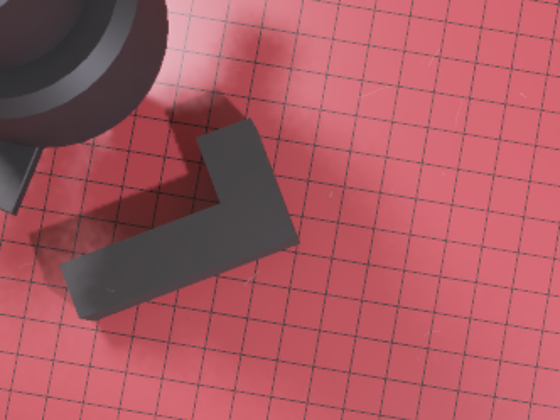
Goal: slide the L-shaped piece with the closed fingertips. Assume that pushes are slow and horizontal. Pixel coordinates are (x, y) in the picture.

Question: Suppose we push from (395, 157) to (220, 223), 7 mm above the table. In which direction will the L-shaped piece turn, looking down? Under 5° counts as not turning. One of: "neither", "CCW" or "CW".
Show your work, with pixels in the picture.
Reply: In the picture, it goes mostly left.
The center of mass is at (196, 232).
The push's line passes through the center of mass.
Pushing left, through the center of mass, slides it with almost no turn.
Answer: neither
